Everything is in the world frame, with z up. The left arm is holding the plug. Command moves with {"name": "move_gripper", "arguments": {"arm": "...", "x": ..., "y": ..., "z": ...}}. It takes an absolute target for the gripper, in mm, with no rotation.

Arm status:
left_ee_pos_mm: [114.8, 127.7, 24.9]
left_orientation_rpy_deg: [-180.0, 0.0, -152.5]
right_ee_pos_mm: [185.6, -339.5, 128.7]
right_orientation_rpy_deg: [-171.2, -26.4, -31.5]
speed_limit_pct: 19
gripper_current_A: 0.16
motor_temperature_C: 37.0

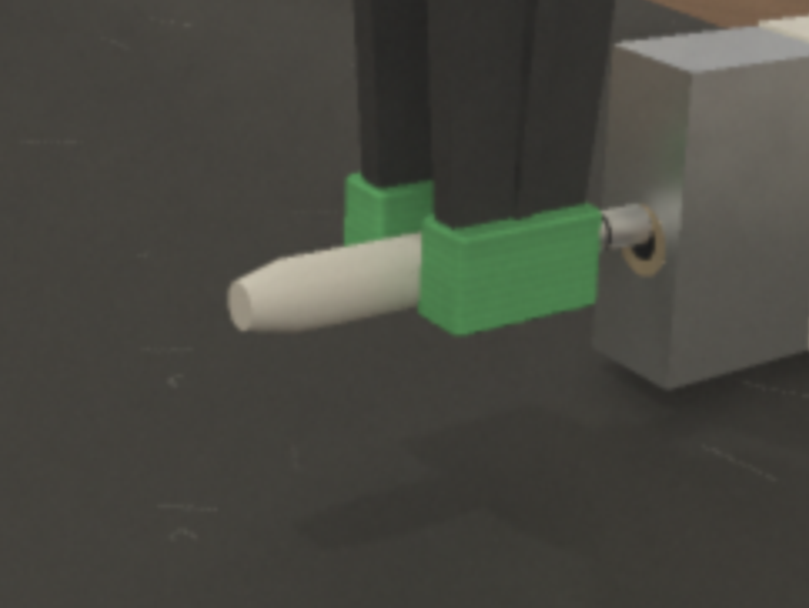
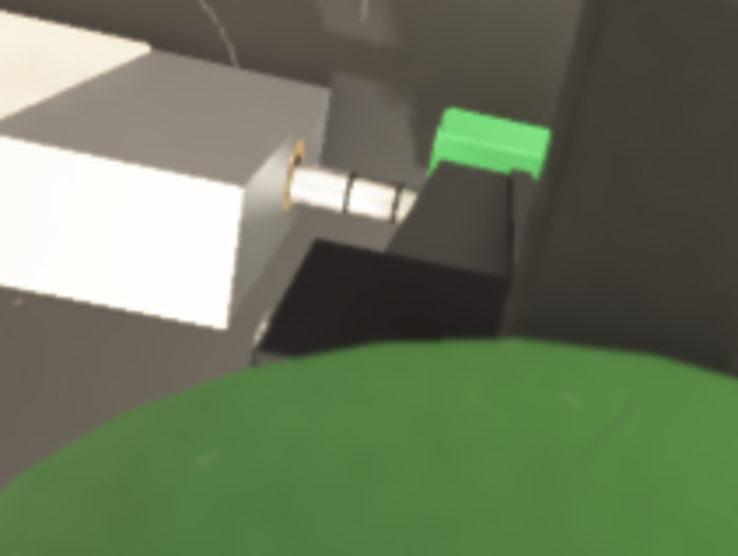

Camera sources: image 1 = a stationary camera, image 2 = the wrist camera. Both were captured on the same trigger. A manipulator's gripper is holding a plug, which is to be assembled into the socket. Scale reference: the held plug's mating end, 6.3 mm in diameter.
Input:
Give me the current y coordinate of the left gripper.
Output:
127.7 mm
